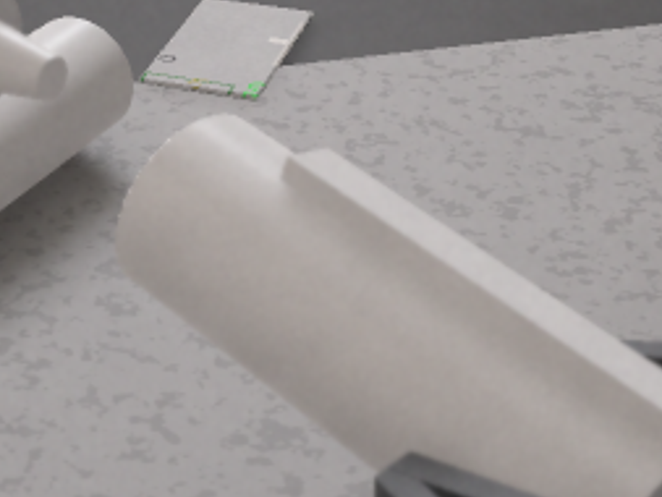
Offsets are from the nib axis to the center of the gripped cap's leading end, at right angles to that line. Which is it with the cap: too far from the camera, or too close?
Too far from the camera, 12 mm.
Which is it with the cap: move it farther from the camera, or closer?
Move it closer to the camera, 12 mm.
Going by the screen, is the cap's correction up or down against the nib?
The correction is up on the screen.
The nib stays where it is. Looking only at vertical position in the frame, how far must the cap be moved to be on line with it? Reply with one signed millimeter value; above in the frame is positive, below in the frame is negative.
+6 mm
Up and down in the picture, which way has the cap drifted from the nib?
Down
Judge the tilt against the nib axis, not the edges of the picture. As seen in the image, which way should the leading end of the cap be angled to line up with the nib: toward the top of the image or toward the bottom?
bottom
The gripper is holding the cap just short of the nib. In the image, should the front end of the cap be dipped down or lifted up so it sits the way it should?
down
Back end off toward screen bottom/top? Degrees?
Toward screen bottom, 13°
